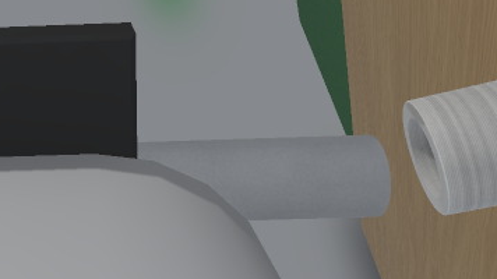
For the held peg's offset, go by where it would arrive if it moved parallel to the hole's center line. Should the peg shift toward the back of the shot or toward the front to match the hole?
Toward the back
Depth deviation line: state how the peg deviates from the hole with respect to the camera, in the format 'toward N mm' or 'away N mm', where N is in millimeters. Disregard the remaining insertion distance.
toward 4.5 mm
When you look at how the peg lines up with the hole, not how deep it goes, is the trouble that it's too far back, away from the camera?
No
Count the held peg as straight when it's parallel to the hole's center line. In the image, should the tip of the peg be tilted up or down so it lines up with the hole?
up
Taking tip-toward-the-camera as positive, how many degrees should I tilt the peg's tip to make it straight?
15 degrees
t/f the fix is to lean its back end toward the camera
false
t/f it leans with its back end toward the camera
true
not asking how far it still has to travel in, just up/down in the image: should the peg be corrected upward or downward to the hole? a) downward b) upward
b
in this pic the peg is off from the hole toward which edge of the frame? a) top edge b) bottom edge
b
